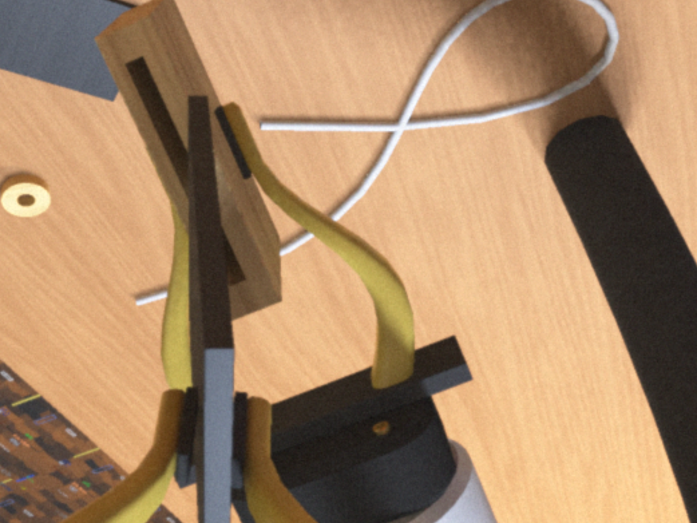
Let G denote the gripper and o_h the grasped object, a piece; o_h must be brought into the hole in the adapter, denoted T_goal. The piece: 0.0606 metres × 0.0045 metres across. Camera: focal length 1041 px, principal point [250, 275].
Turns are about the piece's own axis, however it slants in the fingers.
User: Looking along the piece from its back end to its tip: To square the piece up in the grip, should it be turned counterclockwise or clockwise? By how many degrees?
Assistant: clockwise, 4°
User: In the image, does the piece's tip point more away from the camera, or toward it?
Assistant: away
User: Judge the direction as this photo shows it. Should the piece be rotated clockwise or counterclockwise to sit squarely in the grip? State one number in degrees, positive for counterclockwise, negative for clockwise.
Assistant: -4
